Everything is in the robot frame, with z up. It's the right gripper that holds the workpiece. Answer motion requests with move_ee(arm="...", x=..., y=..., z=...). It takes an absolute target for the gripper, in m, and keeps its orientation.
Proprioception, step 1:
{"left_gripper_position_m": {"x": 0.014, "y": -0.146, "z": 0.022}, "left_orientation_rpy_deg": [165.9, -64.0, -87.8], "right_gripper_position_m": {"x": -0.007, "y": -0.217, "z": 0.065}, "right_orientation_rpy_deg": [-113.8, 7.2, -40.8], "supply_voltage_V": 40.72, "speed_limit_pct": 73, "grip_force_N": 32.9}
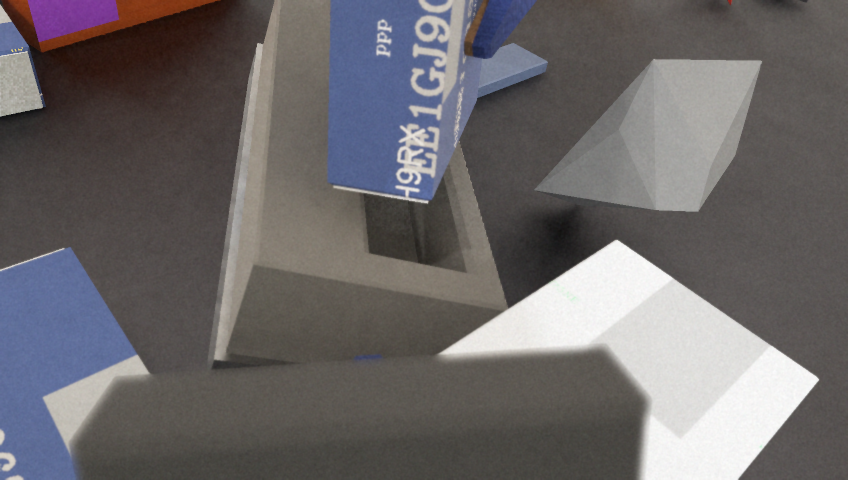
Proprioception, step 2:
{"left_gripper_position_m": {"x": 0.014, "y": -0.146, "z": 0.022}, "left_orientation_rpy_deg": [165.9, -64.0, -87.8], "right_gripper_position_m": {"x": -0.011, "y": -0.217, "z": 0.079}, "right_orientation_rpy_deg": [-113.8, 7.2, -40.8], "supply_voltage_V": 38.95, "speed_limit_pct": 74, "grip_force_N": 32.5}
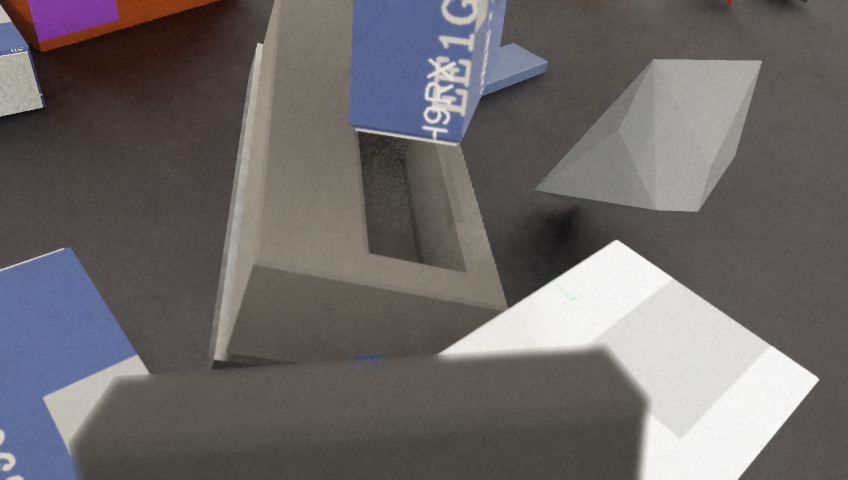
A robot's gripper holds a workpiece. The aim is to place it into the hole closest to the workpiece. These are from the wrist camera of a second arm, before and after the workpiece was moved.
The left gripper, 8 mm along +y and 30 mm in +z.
move_ee(arm="left", x=0.014, y=-0.138, z=0.052)
